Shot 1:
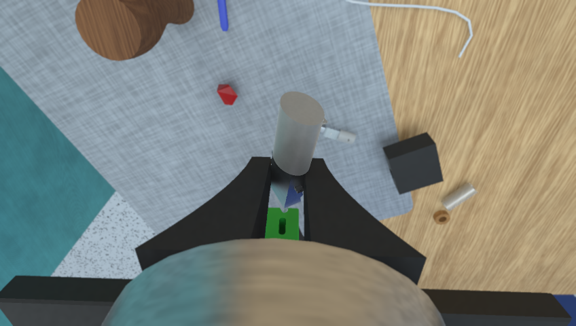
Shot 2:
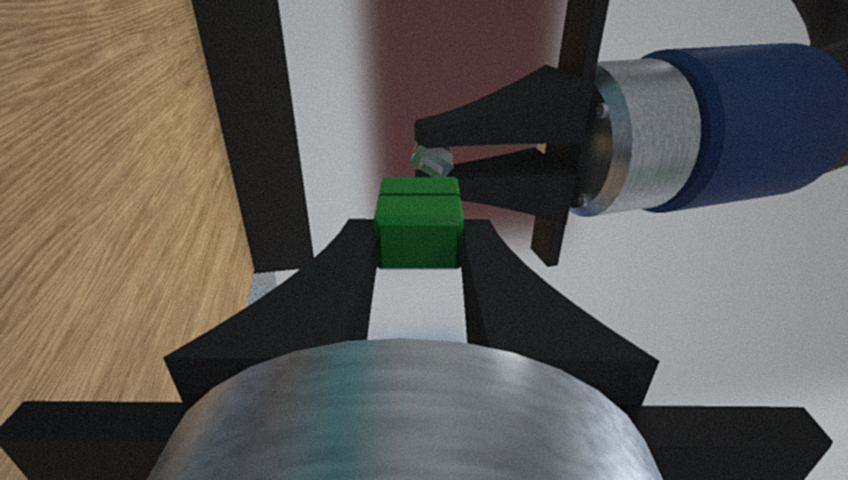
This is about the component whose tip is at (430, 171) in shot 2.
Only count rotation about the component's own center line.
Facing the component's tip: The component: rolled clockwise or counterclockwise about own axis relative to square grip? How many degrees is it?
clockwise, 31 degrees
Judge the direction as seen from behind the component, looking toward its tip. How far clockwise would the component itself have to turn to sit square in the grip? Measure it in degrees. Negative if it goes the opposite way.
31
